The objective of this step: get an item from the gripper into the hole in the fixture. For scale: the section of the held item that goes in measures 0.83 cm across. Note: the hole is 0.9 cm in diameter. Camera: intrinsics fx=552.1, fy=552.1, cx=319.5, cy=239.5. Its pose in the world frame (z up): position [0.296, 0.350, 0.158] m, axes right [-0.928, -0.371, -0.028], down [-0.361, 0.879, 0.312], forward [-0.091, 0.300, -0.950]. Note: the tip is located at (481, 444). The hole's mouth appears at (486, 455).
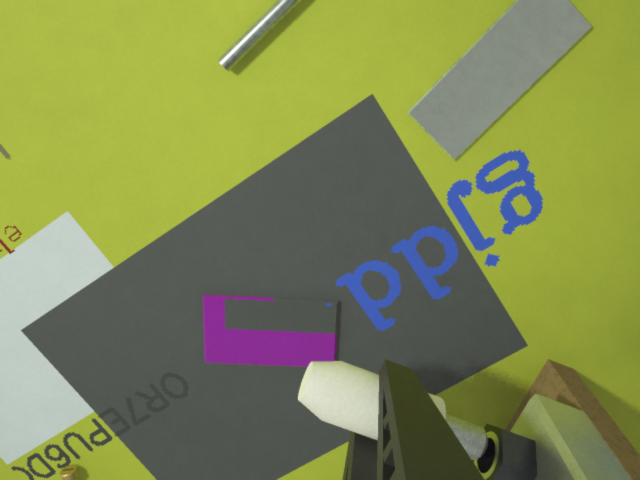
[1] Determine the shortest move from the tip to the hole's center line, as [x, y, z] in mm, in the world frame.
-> [0.0, 2.3, 0.2]

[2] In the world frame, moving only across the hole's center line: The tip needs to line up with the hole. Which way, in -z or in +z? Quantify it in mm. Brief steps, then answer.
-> Move down in the image ≈ 2.1 mm, along [0.00, 0.85, 0.53]
Move away from the camera ≈ 1.1 mm, along [0.00, 0.53, -0.85]
z: 2.1 × 0.53 + 1.1 × -0.85 = 0.2 mm
=> +z, 0.2 mm

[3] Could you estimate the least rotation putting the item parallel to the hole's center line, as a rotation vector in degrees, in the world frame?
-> [0, 0, 0]

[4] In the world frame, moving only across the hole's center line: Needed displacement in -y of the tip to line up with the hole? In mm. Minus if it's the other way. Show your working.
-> Move down in the image ≈ 2.1 mm, along [0.00, 0.85, 0.53]
Move away from the camera ≈ 1.1 mm, along [0.00, 0.53, -0.85]
y: 2.1 × 0.85 + 1.1 × 0.53 = 2.4 mm
=> -2.4

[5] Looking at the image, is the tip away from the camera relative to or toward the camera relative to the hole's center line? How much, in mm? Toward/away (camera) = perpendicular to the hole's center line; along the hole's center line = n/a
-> Toward, 1.1 mm

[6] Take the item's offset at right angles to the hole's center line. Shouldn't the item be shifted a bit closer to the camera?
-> No

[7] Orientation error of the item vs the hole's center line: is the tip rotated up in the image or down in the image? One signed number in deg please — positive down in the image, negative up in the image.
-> 0
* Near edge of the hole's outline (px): (494, 458)
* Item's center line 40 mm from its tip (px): (335, 391)
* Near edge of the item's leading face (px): (487, 446)
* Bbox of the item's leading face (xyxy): [475, 433, 487, 456]
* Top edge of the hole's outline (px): (490, 437)
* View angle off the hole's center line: 63°
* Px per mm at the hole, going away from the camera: 1.9
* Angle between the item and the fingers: 90°
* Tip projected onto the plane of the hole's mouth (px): (490, 447)
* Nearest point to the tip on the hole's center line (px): (477, 452)
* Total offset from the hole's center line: 2.3 mm
